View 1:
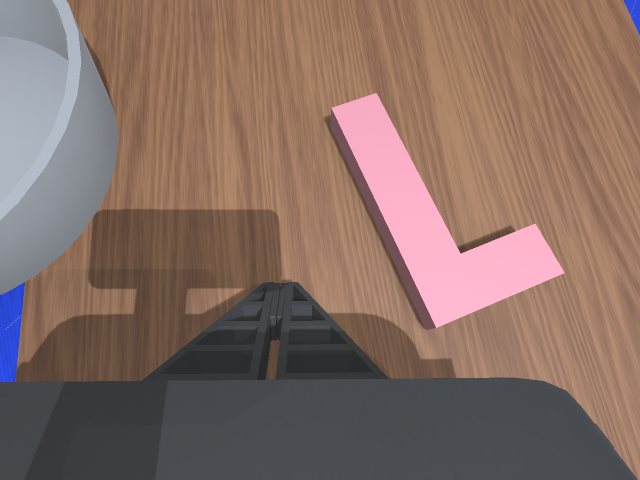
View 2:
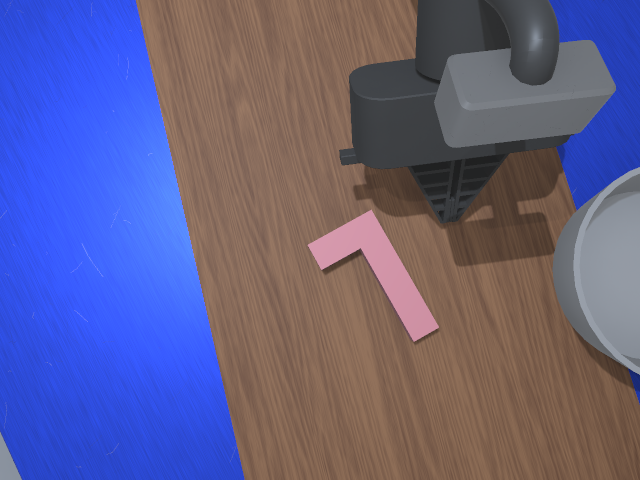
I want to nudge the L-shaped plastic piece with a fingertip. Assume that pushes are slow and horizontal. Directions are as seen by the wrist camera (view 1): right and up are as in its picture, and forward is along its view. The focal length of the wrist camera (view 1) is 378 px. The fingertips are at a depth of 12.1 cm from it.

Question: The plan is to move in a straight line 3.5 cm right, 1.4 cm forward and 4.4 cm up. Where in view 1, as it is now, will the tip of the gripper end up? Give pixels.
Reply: (384, 163)

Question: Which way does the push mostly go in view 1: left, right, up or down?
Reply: up

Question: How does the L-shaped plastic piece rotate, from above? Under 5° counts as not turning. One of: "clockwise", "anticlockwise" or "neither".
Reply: clockwise
